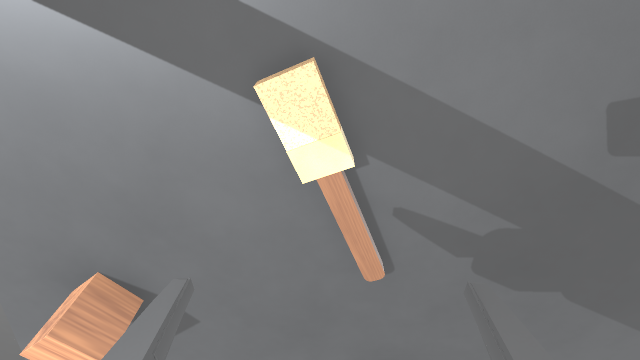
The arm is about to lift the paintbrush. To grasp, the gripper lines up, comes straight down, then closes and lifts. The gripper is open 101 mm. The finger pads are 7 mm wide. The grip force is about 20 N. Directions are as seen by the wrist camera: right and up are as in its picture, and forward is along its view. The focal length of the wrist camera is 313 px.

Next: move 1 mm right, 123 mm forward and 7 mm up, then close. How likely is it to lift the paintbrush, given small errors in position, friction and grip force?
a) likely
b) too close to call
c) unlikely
a

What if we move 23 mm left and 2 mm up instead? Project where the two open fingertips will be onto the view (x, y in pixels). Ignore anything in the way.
(131, 279) and (403, 283)

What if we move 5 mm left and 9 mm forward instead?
(190, 277) and (442, 280)
